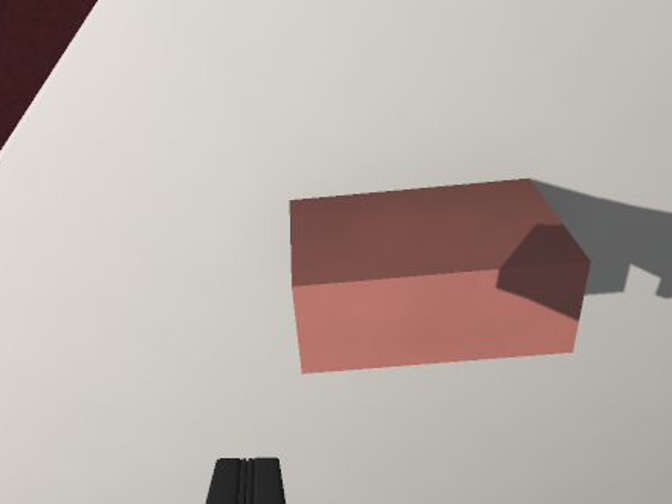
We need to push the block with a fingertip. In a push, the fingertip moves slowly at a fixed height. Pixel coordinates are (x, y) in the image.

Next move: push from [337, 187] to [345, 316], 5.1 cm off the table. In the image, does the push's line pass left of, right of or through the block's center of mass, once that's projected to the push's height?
Left of it

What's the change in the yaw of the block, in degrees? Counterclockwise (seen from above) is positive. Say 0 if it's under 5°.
33
